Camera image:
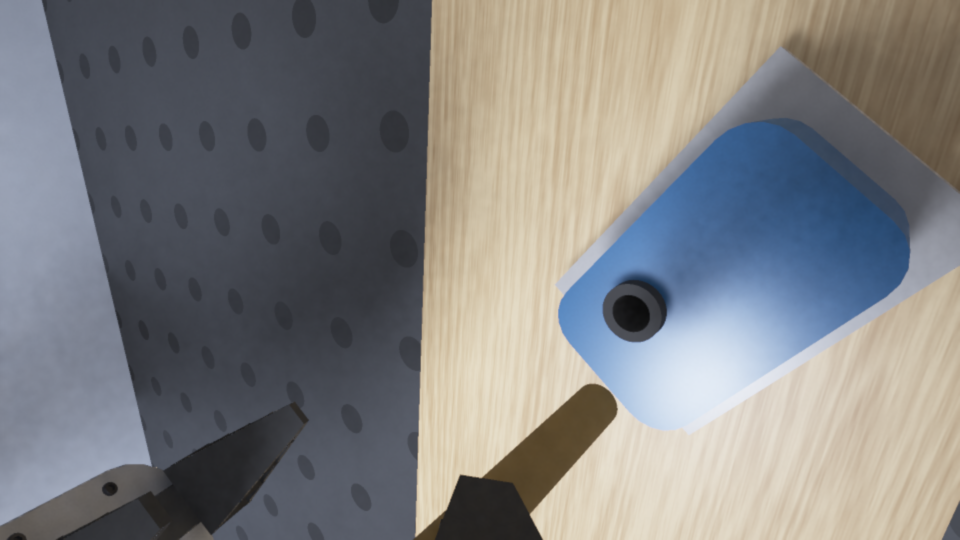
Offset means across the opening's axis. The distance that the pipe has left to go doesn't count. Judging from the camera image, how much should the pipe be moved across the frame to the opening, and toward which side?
4 mm toward the left

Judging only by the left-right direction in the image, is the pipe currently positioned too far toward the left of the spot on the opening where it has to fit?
No

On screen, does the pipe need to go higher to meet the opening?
Yes

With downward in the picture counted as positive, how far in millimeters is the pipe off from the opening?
+13 mm
